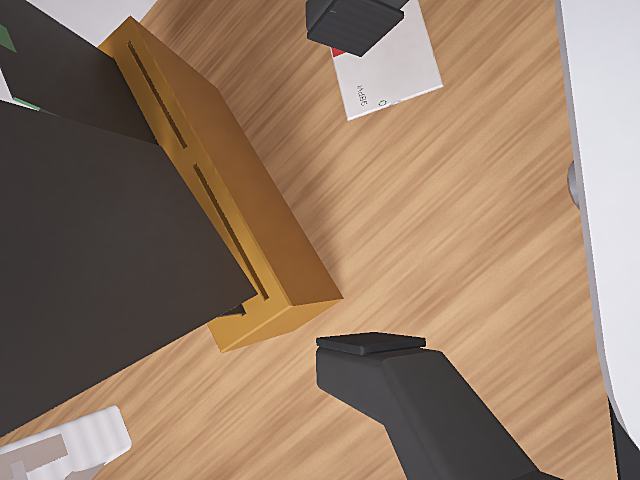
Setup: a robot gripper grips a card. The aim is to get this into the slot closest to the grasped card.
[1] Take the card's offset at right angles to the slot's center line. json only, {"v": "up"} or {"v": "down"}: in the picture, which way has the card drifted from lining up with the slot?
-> {"v": "up"}
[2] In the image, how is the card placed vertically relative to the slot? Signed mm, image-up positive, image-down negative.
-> +0.9 mm
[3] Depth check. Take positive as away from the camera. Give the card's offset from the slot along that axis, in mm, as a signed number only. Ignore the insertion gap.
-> -0.9
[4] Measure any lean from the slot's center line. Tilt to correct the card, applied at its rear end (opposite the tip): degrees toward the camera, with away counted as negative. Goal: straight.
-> -8.8°
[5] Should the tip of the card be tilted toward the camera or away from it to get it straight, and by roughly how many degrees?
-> Toward the camera, 8.8°
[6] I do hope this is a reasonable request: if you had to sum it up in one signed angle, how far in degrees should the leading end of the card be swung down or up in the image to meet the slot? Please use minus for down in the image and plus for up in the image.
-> -7.9°
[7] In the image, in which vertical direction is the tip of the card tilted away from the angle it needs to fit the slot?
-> Up
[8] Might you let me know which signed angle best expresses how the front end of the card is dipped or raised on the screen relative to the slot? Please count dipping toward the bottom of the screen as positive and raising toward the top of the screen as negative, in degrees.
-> -7.9°
